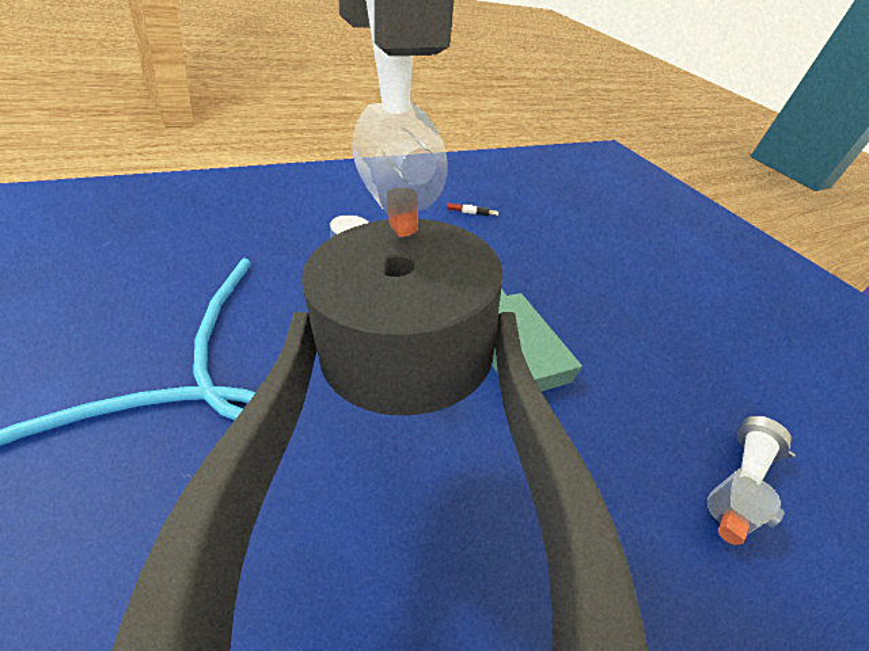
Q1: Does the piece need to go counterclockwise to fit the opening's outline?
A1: No
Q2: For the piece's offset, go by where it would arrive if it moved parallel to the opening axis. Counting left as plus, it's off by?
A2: -2 mm
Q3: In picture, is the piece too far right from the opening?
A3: Yes
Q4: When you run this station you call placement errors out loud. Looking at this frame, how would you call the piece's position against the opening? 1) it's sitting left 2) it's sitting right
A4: 2
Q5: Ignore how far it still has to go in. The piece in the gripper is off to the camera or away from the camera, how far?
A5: Away from the camera, 15 mm.
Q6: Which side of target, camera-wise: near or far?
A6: Far.
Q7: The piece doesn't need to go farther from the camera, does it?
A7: No, it doesn't.
